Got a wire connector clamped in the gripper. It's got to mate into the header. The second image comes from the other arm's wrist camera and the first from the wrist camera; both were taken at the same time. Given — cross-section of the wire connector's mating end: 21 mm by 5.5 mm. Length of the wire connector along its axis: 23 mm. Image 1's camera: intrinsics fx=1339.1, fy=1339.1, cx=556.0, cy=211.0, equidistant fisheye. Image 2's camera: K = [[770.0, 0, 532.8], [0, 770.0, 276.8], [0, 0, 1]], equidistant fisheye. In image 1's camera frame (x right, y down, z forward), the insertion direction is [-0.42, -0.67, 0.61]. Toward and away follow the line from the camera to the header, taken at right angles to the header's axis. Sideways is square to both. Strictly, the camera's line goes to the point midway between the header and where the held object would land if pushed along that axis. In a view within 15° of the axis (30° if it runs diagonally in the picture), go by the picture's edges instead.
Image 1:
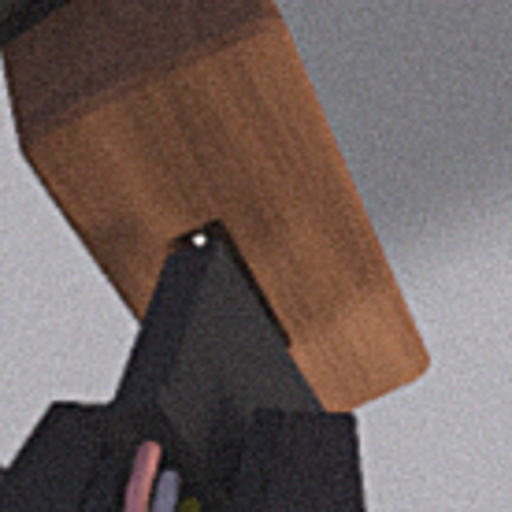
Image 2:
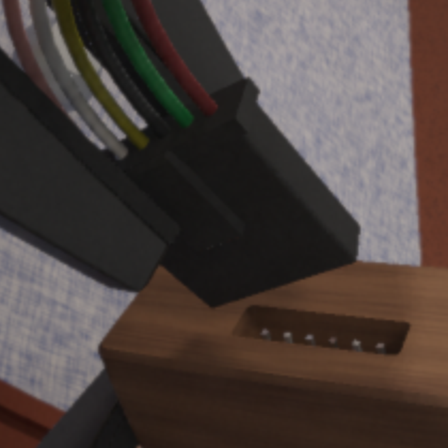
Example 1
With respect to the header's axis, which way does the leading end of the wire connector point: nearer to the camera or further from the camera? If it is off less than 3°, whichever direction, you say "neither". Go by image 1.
Further

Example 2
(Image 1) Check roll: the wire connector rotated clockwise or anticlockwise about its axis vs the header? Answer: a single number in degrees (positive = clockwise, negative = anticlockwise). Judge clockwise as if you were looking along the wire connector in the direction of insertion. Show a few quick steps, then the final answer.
Across its leading end, its midline runs from (222, 344) to (275, 326)
Matched to the header, that would run from (220, 341) to (276, 330)
So it's rolled about 8° anticlockwise
So: -8

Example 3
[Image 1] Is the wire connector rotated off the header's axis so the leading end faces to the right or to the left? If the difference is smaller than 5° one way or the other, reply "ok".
Right

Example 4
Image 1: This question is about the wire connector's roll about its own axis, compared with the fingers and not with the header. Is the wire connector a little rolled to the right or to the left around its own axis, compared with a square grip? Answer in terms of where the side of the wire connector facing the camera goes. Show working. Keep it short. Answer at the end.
Across its leading end, its midline runs from (222, 344) to (275, 326)
Square in the fingers, that would run from (218, 335) to (278, 336)
So it's rolled about 23° to the left
So: Left
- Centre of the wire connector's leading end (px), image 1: (248, 335)
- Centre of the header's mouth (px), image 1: (231, 298)
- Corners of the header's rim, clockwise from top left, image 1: (159, 244), (220, 215), (295, 345), (241, 370)
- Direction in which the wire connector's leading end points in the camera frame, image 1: [-0.02, -0.53, 0.85]
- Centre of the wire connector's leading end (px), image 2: (283, 269)
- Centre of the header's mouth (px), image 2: (319, 329)
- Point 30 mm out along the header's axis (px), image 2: (278, 93)
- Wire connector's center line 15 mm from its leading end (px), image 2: (202, 188)
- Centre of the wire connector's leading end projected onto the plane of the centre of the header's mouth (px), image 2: (294, 322)
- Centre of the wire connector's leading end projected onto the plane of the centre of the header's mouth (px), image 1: (225, 273)
